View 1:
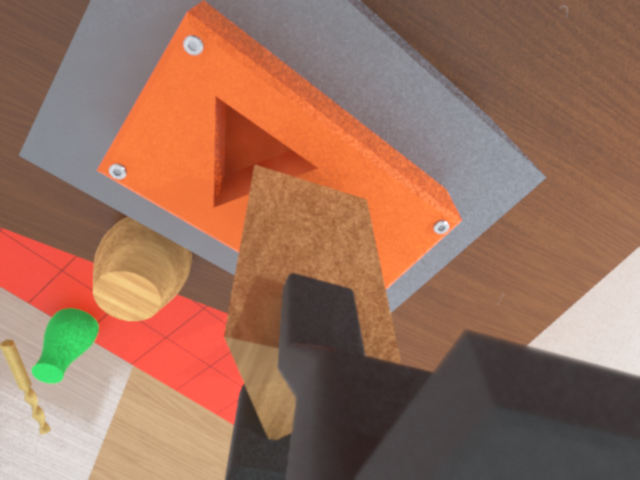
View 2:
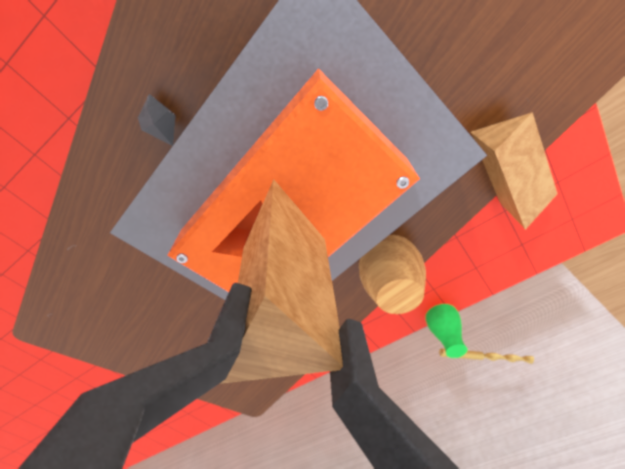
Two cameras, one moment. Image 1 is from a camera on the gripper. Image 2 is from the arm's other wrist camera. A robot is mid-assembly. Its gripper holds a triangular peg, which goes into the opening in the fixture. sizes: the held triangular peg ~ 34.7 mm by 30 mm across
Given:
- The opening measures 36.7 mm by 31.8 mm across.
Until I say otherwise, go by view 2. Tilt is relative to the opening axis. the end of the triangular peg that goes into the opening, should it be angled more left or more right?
right
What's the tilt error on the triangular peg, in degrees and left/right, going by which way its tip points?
3° left
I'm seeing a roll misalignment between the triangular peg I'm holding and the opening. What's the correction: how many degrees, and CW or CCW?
18° CW
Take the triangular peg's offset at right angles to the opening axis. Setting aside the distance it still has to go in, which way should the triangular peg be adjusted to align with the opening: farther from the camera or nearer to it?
Farther
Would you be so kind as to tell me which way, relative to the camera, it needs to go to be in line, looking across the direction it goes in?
Away from the camera
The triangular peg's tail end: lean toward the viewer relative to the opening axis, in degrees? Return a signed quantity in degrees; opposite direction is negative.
1
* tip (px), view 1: (301, 209)
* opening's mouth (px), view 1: (249, 160)
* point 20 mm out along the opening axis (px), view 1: (241, 191)
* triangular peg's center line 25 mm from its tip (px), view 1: (300, 262)
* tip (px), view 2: (281, 223)
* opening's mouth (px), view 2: (254, 240)
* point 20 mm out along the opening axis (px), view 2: (248, 268)
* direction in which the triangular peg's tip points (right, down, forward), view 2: [-0.07, -0.55, 0.83]
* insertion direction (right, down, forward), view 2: [-0.02, -0.55, 0.83]
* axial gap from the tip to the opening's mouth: 9.4 mm
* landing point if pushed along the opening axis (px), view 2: (282, 212)
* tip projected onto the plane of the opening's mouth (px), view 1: (301, 194)
